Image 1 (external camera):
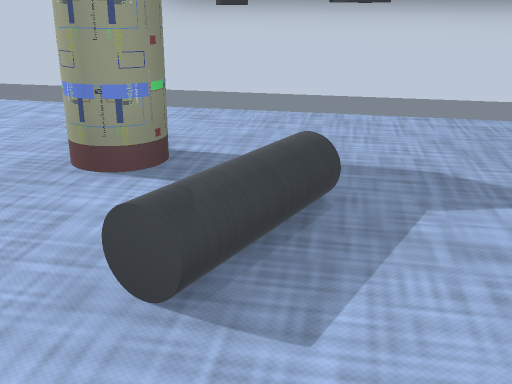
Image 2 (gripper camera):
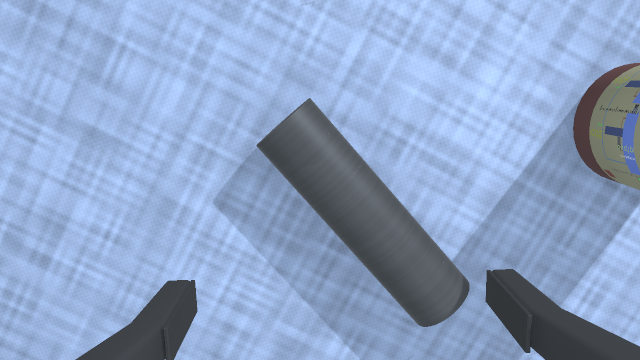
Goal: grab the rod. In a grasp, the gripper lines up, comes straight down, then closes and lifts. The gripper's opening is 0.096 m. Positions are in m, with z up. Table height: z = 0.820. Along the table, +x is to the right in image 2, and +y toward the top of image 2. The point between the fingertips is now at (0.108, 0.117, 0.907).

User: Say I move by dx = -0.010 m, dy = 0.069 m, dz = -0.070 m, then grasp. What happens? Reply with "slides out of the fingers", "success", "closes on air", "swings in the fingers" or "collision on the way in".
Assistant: closes on air
